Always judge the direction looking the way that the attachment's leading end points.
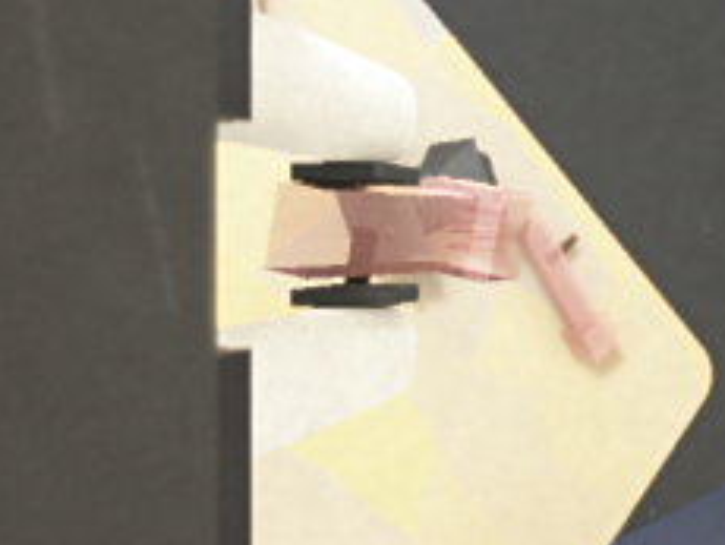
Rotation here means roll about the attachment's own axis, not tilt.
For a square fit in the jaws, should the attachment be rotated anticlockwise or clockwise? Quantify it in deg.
anticlockwise, 11.6°
